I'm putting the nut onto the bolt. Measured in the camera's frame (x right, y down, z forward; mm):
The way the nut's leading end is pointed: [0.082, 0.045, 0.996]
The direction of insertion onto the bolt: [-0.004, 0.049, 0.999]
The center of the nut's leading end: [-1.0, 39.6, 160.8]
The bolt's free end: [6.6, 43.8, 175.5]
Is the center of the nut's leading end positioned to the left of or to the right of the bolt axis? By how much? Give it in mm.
Left, 7.7 mm
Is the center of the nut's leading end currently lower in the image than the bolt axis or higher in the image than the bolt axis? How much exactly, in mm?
Higher, 3.4 mm
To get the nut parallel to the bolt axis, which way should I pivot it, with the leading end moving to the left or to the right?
Left
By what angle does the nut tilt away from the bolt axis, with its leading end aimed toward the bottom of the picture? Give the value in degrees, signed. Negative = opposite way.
0
